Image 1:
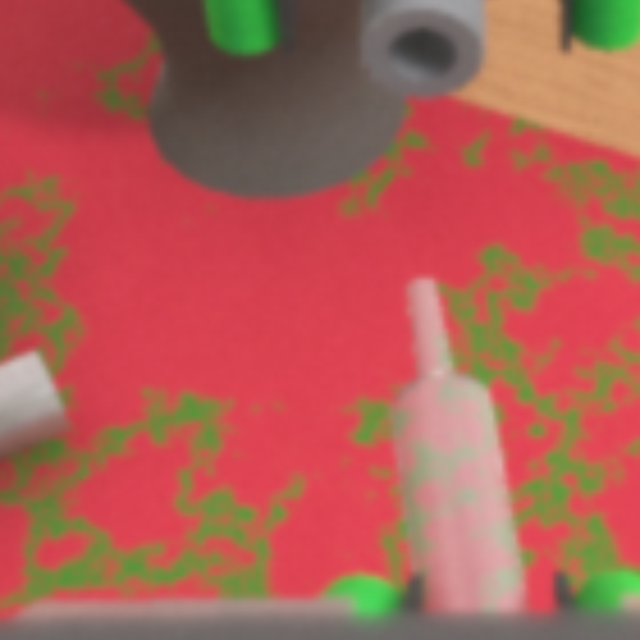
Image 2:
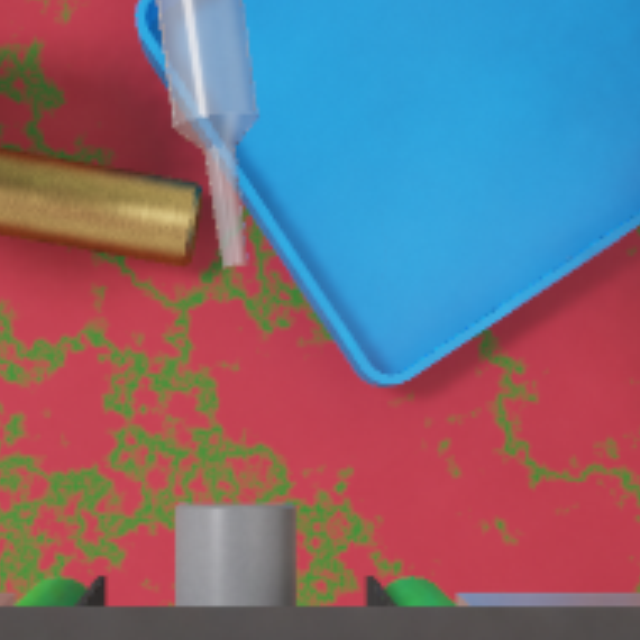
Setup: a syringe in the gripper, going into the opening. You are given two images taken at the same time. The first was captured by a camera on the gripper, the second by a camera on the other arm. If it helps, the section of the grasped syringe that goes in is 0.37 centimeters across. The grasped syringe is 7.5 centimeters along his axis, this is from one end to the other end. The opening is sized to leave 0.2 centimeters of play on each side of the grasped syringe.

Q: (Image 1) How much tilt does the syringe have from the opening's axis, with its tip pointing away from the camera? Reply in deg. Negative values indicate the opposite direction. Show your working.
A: If it were straight, the syringe would be seen about 51° from end-on
It's seen about 45° from end-on
Its back end leans 51 - 45 = 6° nearer to the camera, so its tip points further from the camera
Final answer: 6
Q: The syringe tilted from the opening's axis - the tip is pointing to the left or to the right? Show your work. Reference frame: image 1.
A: Tip at [421, 288]
30 mm back along its center line: [458, 513]
If it were straight, that would be at [416, 534]
The difference has a component of 40.7 px to the right
At about 10.55 px/mm, that's 40.7 / 10.55 = 3.9 mm
Its back end leans asin(3.9 / 30) = 7° that way, so its tip points to the left
Final answer: left
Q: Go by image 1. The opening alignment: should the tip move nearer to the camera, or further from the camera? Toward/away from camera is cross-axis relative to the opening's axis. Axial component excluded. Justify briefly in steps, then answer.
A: Image 1: tip at [421, 288], opening at [422, 54]
Image 2: tip at [235, 265], opening at [235, 503]
Let g be the gap along the axis, d the offset away from image 1's camera, and s the offset to the right in image 1
s ≈ 0.4 mm
In image 1 it looks 23.7 mm out along the axis: 0.69 g + 0.73 d = 23.7
In image 2 it looks 28.4 mm out along the axis: 1.0 g + 0.02 d = 28.4
Solving: g = 28.3 mm, d = 5.7 mm
Final answer: nearer
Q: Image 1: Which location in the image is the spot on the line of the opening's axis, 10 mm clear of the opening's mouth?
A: [421, 120]
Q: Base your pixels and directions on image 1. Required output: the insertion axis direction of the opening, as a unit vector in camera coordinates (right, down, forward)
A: [-0.01, -0.85, 0.52]
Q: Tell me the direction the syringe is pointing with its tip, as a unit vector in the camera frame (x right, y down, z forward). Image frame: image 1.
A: [-0.14, -0.78, 0.60]
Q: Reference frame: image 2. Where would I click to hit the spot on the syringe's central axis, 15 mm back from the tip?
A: [218, 137]
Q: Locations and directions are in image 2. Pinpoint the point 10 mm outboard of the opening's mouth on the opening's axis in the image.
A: [235, 416]
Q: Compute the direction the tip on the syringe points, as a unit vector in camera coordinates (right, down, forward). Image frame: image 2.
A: [0.13, 0.98, 0.12]
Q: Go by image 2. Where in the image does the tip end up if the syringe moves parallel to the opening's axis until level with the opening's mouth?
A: [235, 503]
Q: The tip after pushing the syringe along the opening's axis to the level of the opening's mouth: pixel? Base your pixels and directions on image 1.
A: [425, 93]
